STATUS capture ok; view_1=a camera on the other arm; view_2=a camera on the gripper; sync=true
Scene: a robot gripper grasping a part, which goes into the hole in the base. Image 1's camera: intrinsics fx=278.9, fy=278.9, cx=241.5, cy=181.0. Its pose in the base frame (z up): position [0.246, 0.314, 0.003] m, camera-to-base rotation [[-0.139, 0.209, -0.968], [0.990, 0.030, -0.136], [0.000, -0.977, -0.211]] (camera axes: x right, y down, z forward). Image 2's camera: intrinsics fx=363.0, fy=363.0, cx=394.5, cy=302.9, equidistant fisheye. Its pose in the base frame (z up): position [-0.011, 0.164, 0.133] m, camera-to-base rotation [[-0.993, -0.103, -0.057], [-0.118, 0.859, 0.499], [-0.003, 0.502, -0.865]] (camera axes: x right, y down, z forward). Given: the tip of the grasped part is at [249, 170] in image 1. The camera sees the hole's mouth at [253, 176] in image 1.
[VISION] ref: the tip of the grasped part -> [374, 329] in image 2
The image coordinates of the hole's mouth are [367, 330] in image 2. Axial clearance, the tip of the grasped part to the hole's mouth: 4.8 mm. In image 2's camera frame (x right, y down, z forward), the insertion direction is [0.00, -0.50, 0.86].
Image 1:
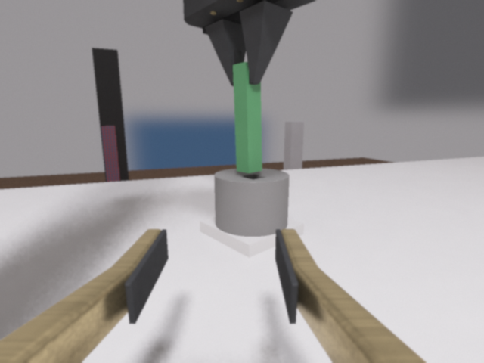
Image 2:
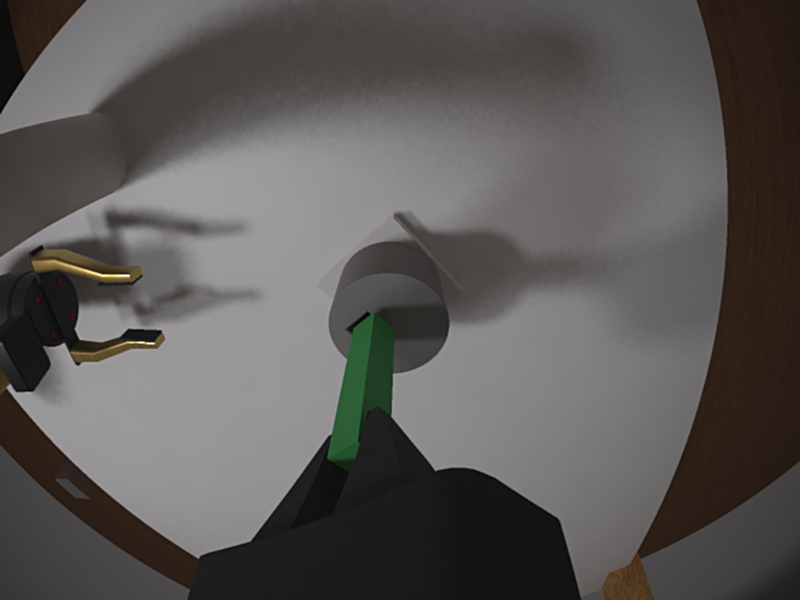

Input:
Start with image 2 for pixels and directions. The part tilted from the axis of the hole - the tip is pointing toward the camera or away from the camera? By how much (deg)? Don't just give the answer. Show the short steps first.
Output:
If it were straight, the part would be seen about 34° from end-on
It's seen about 33° from end-on
Its tail end leans 34 - 33 = 1° toward the camera, so its tip points away from the camera
Final answer: Away, 1°
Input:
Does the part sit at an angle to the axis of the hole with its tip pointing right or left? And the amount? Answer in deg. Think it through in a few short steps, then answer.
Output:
Tip at [374, 329]
50 mm back along its center line: [367, 386]
If it were straight, that would be at [368, 388]
The difference has a component of 2.1 px left
At about 2.12 px/mm, that's 2.1 / 2.12 = 1.0 mm
Its tail end leans asin(1.0 / 50) = 1° that way, so its tip points right
Final answer: Right, 1°
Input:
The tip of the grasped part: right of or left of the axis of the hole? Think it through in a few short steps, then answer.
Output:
Tip at [374, 329], hole at [367, 330]
Gap along the axis ≈ 4.8 mm
Pushed straight in, it lands at [374, 325]
Its miss has a component of 6.1 px right
Scale that way ≈ 1.67 px/mm
Offset = 6.1 / 1.67 = 3.7 mm
Final answer: Right
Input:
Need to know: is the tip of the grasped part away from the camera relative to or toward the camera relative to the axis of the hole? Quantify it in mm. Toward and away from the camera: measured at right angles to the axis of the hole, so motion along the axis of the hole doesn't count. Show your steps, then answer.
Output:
Image 2: tip at [374, 329], hole at [367, 330]
Image 1: tip at [249, 170], hole at [253, 176]
Let g be the gap along the axis, d the offset away from image 2's camera, and s the offset to the right in image 2
s ≈ 3.7 mm
In image 2 it looks -0.9 mm out along the axis: 0.57 g + 0.82 d - 0.01 s = -0.9
In image 1 it looks 5.5 mm out along the axis: 0.98 g - 0.02 d + 0.19 s = 5.5
Solving: g = 4.8 mm, d = -4.4 mm
Final answer: Toward, 4.4 mm
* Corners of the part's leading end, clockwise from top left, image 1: [236, 171], [249, 168], [262, 170], [248, 173]
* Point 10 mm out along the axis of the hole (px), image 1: [253, 166]
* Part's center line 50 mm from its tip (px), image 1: [247, 116]
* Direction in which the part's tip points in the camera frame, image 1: [0.03, 0.97, 0.23]
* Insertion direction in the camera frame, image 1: [0.00, 0.98, 0.21]
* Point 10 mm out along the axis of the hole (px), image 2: [366, 340]
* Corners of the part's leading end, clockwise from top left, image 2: [353, 328], [374, 311], [394, 330], [373, 346]
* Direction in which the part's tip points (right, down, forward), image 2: [0.02, -0.47, 0.88]
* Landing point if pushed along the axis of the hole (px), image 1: [249, 175]
